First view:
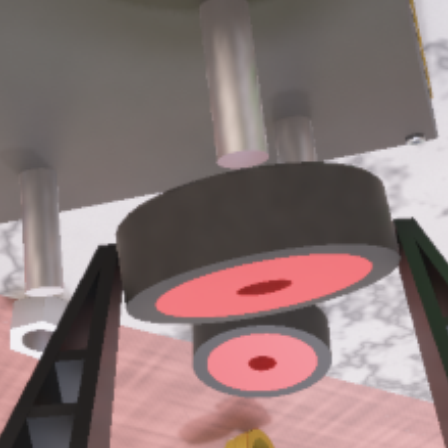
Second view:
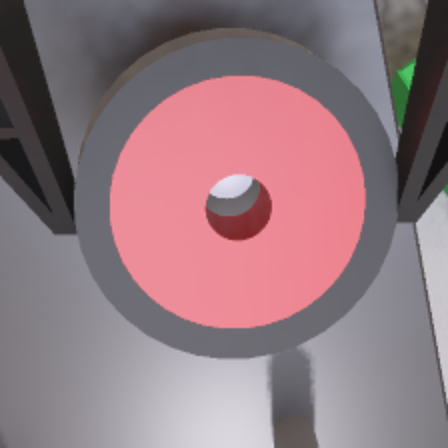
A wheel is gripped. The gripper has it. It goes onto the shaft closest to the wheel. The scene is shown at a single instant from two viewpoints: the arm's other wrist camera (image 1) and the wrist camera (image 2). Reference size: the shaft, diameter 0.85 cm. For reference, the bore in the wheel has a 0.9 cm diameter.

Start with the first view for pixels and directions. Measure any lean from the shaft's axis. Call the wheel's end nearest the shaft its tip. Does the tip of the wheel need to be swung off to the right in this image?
Yes.
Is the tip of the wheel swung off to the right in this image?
No.
